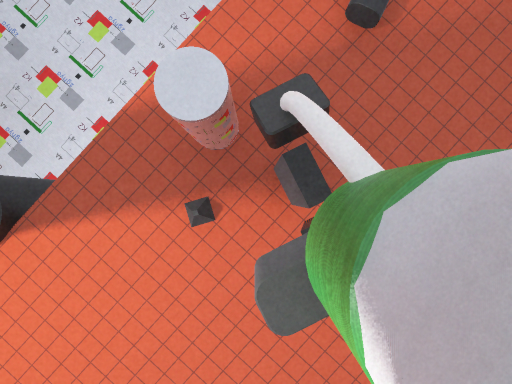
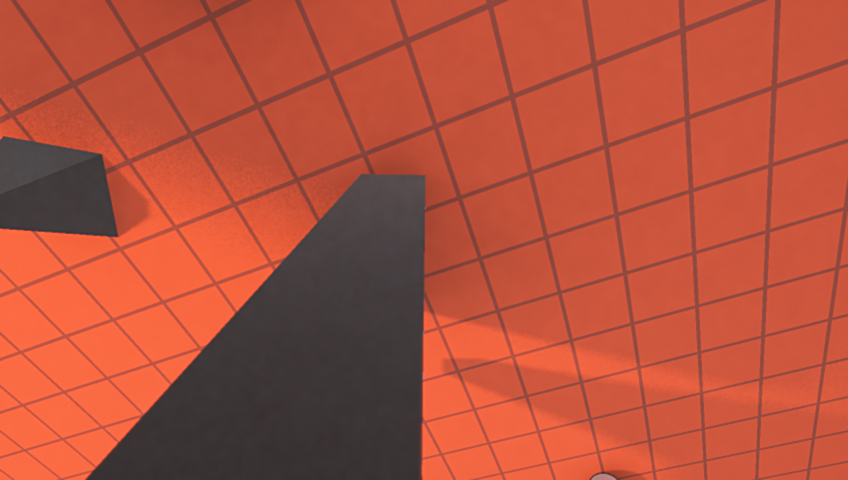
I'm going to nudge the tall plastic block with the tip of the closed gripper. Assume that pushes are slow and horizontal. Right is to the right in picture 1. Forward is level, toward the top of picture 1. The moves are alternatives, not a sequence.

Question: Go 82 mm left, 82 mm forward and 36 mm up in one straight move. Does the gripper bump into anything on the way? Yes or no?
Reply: Yes

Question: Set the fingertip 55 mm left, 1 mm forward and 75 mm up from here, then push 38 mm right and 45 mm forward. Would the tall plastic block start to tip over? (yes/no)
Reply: yes
